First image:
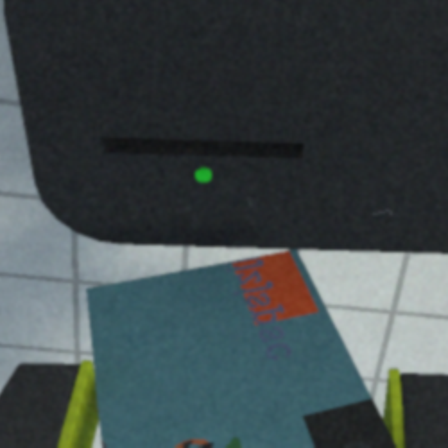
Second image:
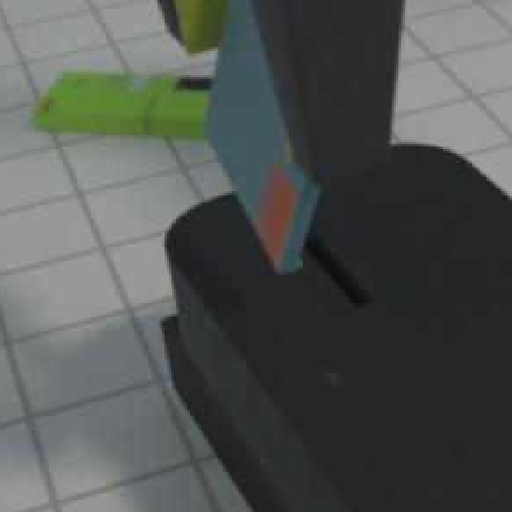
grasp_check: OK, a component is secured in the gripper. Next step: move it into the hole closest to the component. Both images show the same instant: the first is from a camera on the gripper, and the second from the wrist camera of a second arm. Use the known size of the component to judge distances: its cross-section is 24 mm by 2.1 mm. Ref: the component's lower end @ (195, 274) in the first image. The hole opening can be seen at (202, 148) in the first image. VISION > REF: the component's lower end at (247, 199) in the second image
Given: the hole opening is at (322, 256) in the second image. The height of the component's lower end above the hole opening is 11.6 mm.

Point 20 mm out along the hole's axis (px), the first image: (176, 274)
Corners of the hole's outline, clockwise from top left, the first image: (100, 137), (303, 143), (303, 158), (102, 152)
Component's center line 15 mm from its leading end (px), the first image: (222, 363)
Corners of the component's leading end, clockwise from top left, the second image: (202, 132), (218, 130), (294, 271), (278, 274)
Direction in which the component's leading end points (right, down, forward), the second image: [-0.26, 0.59, 0.77]
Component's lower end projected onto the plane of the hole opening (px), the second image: (258, 279)
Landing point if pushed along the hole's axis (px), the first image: (208, 204)

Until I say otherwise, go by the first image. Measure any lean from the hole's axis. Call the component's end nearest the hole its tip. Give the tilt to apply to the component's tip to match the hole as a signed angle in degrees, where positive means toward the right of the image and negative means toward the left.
+16°

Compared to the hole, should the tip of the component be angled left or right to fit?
Right.

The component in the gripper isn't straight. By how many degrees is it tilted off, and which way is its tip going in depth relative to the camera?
15°, tip away from the camera

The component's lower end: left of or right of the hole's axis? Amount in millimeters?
Right, 2.0 mm

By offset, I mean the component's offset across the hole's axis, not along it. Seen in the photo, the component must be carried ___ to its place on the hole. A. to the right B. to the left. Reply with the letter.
B

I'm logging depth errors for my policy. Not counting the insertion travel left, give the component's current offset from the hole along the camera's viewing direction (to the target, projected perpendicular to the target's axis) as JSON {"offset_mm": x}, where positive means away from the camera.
{"offset_mm": 8.8}

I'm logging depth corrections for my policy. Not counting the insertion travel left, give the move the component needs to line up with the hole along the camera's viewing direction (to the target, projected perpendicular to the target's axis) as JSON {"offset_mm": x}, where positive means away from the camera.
{"offset_mm": -8.8}

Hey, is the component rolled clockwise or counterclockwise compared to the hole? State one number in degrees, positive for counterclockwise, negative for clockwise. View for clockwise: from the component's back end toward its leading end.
0
